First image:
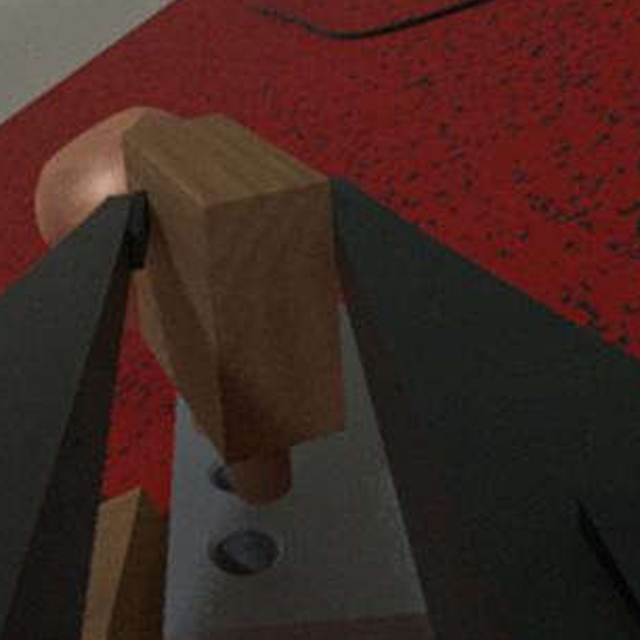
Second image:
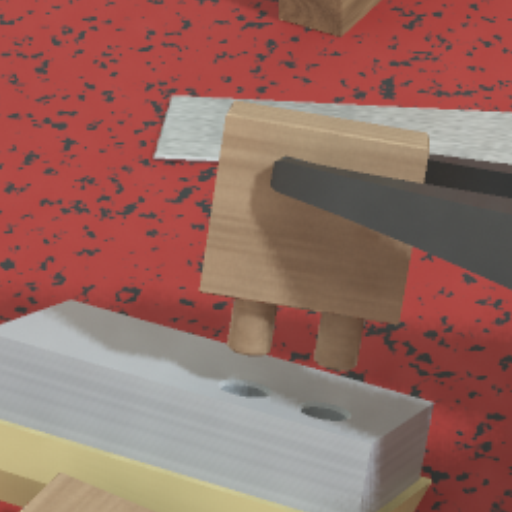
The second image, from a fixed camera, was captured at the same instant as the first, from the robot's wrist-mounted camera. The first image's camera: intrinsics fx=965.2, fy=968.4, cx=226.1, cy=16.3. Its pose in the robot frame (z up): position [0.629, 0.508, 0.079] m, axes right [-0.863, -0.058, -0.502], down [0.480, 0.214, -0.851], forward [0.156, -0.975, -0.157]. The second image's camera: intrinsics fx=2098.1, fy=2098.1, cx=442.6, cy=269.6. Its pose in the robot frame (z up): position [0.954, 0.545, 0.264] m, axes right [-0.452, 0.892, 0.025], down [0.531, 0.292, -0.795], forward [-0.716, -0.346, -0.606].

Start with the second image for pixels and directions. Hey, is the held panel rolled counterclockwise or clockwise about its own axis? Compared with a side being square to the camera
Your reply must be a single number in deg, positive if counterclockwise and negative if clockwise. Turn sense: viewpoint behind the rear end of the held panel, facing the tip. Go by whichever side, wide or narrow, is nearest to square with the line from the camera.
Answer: -1
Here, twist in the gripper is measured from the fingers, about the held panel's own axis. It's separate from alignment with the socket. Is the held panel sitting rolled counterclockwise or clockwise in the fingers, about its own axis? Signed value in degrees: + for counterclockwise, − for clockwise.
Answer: 20
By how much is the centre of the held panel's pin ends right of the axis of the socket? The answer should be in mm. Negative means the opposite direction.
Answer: 0.0
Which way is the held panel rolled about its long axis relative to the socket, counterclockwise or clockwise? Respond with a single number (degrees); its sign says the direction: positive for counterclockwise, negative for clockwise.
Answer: 20
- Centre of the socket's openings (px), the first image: [243, 506]
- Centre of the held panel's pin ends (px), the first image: [240, 454]
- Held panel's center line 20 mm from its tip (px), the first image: [229, 329]
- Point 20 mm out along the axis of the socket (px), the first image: [232, 385]
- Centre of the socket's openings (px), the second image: [284, 399]
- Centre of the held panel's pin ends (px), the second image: [291, 357]
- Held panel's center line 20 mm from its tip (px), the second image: [307, 259]
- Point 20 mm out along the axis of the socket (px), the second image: [301, 303]
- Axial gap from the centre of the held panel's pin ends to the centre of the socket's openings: 8.7 mm
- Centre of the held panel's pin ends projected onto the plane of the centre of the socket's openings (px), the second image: [284, 399]
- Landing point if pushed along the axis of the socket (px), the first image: [244, 506]
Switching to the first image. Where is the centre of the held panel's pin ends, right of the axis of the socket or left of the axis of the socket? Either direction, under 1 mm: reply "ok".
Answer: ok
